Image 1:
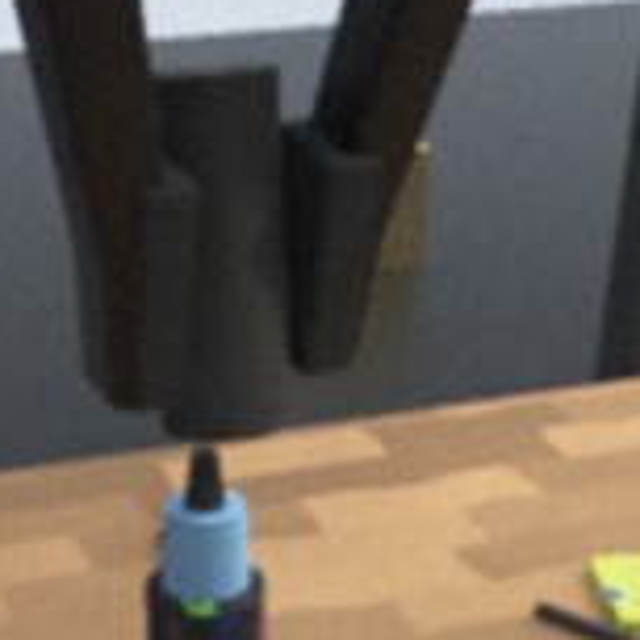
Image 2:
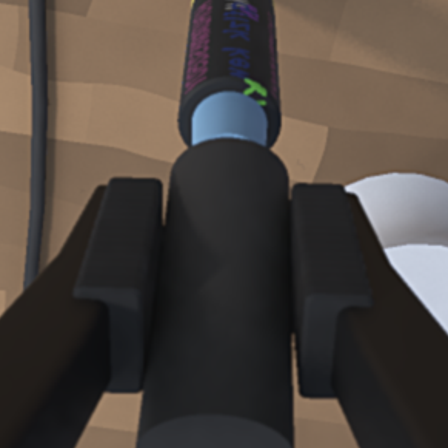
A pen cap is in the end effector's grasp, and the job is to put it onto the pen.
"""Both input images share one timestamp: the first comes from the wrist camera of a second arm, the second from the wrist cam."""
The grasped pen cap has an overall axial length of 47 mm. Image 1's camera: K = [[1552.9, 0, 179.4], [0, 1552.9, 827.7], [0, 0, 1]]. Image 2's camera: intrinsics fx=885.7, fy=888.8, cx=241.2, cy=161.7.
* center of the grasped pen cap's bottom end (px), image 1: (226, 425)
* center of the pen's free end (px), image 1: (204, 450)
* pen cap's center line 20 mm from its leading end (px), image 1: (218, 283)
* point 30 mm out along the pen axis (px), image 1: (202, 250)
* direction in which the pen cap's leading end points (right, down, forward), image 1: [0.07, 0.87, 0.49]
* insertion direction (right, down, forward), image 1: [0.02, 0.80, 0.61]
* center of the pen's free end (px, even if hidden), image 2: (227, 194)
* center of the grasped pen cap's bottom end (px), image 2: (229, 181)
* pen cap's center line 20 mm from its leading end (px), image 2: (224, 280)
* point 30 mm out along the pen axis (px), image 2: (223, 321)
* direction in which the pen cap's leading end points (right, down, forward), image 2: [0.03, -0.67, 0.74]
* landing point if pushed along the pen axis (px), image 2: (230, 157)
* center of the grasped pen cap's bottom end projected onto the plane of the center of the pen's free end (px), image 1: (226, 469)

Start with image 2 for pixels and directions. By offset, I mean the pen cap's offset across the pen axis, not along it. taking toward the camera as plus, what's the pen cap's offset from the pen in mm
+7.5 mm

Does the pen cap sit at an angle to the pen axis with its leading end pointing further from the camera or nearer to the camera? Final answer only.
nearer

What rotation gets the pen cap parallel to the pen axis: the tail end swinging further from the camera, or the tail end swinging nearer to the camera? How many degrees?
8° nearer

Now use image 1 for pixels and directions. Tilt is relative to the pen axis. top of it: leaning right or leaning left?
left

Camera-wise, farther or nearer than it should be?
Nearer

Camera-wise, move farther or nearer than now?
Farther
